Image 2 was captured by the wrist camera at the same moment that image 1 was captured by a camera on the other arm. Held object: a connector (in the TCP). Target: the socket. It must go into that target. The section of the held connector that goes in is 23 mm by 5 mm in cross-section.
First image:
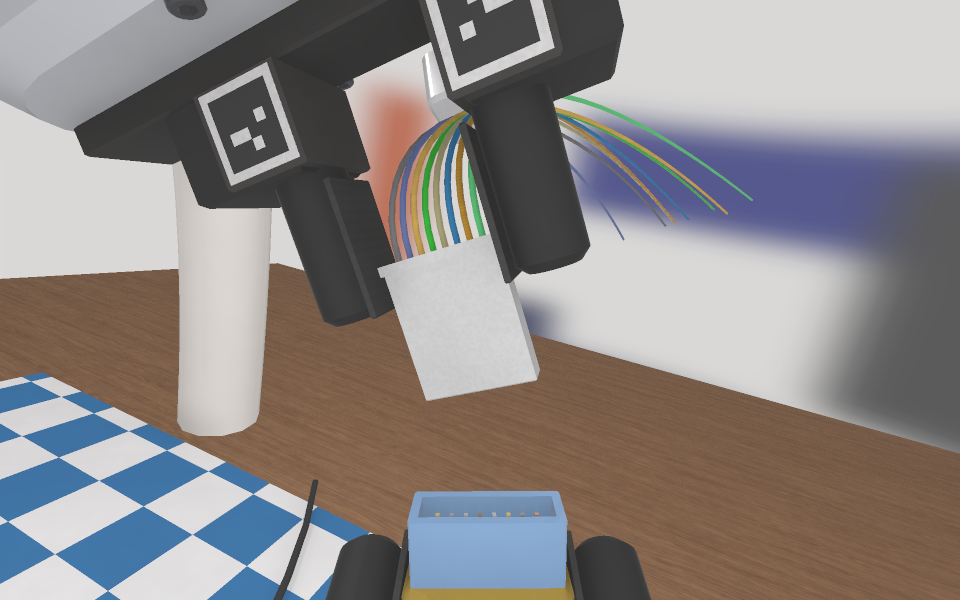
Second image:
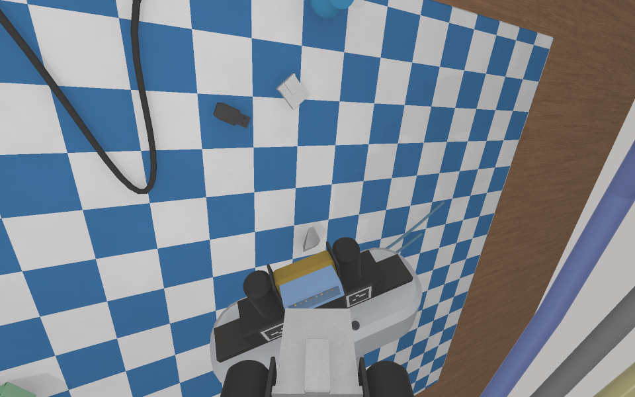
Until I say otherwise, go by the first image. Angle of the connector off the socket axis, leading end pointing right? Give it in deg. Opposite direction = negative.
16
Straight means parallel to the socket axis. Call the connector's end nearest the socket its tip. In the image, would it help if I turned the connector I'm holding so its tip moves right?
No
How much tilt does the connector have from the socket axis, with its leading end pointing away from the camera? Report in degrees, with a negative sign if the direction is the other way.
0
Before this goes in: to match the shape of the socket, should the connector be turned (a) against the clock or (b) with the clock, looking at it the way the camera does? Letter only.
a
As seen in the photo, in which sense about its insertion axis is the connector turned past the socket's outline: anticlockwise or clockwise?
clockwise
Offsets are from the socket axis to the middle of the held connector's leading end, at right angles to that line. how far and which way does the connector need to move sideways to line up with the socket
0.6 mm right
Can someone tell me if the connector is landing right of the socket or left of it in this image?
It's landing left of it.
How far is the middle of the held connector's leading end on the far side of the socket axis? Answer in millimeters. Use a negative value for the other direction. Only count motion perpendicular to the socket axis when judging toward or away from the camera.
12.1
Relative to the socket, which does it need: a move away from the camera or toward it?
toward
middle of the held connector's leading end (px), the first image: (482, 386)
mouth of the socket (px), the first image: (487, 506)
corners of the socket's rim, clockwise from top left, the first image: (422, 496), (551, 496), (556, 516), (417, 517)
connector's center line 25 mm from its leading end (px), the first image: (444, 265)
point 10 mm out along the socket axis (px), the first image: (486, 453)
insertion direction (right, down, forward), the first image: [0.01, 0.99, 0.16]
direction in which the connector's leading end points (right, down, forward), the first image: [0.29, 0.95, 0.14]
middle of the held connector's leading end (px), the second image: (317, 312)
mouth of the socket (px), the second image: (314, 300)
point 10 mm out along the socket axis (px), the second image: (321, 317)
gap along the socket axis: 17.5 mm
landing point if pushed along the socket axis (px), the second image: (306, 280)
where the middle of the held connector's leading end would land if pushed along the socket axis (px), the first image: (483, 467)
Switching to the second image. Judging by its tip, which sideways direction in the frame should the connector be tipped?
Left
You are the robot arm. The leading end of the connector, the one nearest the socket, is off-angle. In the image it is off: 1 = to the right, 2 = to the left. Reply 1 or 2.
1
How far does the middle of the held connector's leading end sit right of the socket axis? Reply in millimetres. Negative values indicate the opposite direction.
-0.7
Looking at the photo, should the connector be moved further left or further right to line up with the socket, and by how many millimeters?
Further right, 0.7 mm
